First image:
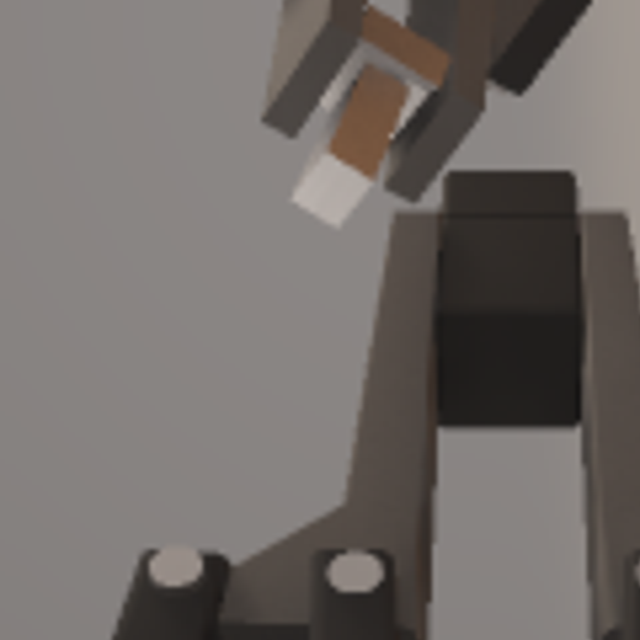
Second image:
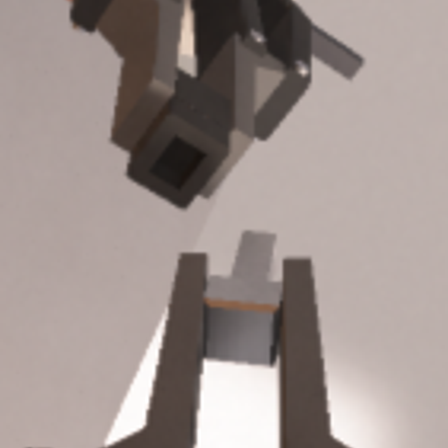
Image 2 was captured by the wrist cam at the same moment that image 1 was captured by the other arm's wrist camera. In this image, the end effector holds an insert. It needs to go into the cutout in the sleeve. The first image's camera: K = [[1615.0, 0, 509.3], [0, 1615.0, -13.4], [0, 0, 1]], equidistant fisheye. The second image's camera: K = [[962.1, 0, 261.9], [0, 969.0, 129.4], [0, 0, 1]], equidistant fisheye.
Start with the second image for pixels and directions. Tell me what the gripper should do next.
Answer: Tilt the insert's rear end 8° to the right and 5° further from the camera, pivoting on its tip. Roll it 33° clockwise, as seen from its rear end. Move the insert 17.1 mm to the left and 14.0 mm nearer to the camera. Then slide it straight in.
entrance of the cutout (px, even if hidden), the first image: (509, 232)
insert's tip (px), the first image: (331, 190)
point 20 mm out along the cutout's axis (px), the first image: (509, 134)
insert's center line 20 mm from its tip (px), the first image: (369, 102)
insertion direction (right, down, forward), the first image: [0.00, 0.50, -0.87]
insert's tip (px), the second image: (258, 252)
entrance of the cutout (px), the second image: (177, 163)
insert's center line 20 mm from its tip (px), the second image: (246, 304)
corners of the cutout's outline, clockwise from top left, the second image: (175, 134), (207, 154), (179, 190), (148, 171)
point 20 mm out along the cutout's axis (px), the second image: (172, 214)
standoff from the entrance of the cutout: 11.2 mm
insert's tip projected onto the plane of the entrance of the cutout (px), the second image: (257, 223)
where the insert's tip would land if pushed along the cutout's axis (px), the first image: (323, 247)
